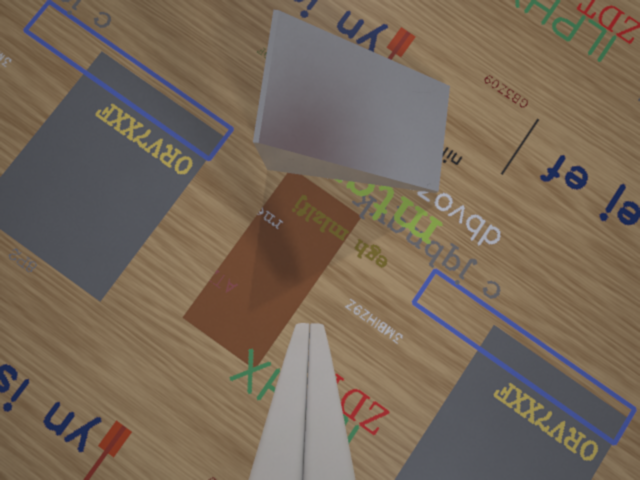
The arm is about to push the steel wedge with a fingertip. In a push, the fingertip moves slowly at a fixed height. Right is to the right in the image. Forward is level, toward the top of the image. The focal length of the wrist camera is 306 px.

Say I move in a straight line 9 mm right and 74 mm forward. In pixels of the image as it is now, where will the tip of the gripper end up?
(331, 151)

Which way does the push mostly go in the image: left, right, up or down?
up

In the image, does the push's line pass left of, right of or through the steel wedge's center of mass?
Through it

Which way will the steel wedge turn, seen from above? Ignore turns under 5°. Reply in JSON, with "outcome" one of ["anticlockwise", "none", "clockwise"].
{"outcome": "none"}

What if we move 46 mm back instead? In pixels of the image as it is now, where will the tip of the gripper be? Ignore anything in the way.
(309, 448)

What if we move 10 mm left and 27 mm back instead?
(283, 399)
